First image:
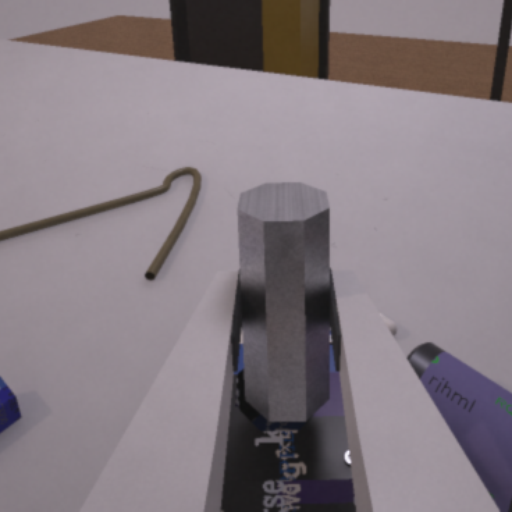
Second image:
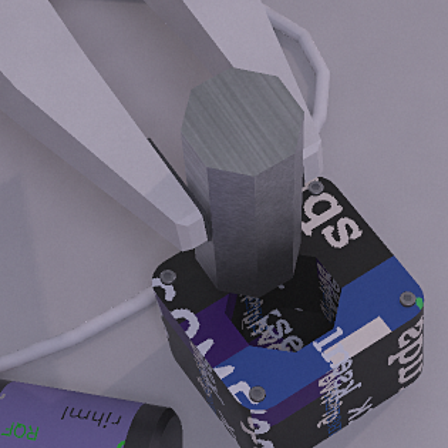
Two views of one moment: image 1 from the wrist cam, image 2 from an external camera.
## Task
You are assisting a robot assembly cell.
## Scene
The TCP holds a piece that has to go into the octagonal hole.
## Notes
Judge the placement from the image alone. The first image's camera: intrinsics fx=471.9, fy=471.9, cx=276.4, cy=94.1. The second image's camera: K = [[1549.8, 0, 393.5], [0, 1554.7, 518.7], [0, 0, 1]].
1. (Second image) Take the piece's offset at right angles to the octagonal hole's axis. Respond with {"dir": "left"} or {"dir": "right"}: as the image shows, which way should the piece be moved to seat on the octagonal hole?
{"dir": "right"}
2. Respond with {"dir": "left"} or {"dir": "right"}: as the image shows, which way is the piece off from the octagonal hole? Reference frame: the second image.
{"dir": "left"}
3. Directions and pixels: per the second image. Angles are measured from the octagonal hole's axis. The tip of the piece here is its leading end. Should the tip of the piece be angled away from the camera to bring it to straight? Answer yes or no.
no
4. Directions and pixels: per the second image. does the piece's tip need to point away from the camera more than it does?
no
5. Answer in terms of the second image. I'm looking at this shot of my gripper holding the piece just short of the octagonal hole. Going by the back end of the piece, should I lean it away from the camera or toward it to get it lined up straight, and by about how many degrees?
Away from the camera, 6°
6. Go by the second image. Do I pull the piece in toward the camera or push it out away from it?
Pull it in toward the camera, 8.8 mm.
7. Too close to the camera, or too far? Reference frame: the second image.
Too far.
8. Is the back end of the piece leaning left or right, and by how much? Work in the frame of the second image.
Right, 3°
